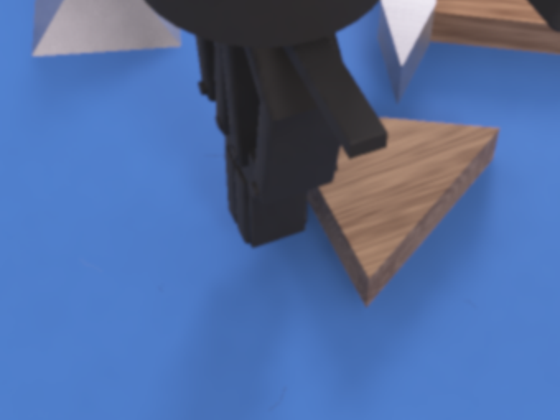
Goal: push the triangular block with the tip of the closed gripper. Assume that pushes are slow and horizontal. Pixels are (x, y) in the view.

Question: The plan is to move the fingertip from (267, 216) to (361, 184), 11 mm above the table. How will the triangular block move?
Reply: It slides along with almost no turn.
